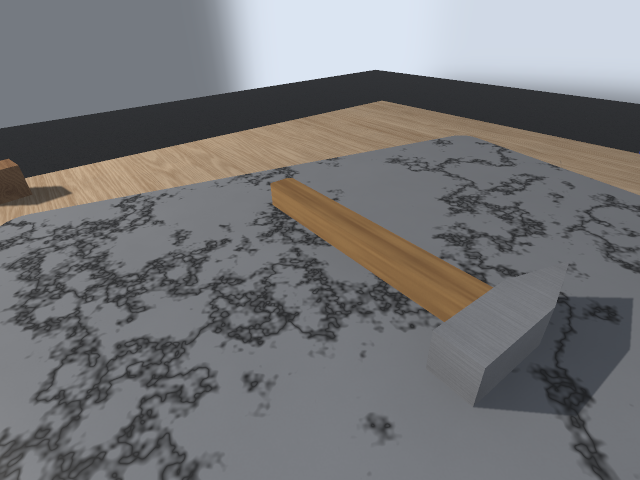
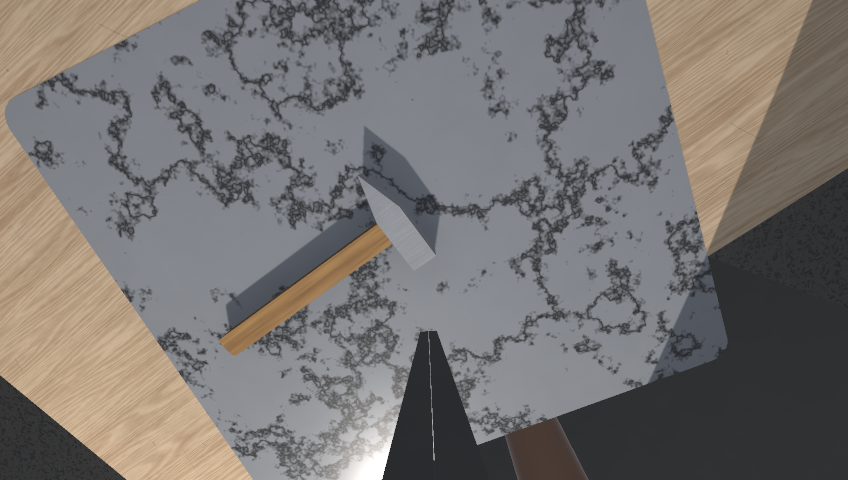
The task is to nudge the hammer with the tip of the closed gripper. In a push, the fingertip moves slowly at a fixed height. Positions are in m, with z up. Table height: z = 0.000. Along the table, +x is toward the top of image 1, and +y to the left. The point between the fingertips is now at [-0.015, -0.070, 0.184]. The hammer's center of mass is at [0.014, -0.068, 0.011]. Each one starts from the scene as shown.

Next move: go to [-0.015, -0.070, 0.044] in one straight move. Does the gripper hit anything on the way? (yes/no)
no

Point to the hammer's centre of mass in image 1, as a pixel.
[479, 311]

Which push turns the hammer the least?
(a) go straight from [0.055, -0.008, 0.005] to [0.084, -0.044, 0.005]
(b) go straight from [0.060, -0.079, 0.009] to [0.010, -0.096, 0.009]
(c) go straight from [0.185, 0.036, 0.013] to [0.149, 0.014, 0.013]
(c)

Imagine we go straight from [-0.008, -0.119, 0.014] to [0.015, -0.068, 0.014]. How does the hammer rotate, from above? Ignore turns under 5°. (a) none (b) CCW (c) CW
a

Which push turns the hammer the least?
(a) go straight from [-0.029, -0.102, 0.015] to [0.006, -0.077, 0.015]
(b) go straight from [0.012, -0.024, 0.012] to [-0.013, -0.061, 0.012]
(a)
